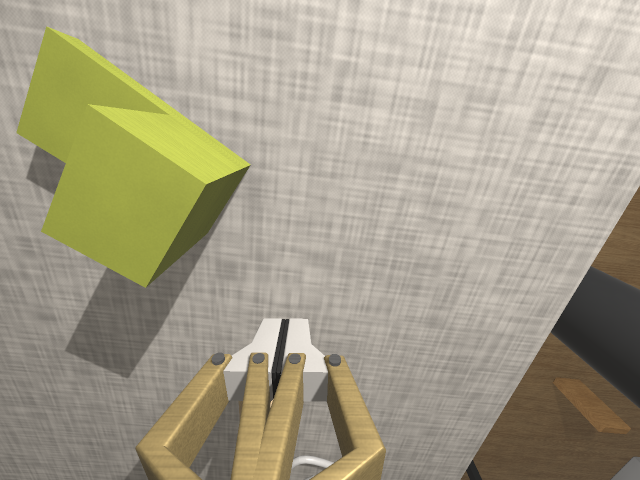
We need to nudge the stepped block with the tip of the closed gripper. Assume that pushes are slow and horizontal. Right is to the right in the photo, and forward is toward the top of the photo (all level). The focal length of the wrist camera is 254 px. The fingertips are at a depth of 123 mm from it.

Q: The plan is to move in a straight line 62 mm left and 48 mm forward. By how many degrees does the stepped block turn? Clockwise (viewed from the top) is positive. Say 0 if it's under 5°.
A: 31

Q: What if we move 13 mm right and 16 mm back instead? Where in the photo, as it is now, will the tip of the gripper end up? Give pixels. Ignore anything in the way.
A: (314, 356)

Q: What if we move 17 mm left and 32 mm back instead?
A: (257, 379)

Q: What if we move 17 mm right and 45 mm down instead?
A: (319, 282)

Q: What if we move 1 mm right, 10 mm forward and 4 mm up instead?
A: (287, 319)

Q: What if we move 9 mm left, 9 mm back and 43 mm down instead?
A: (281, 295)
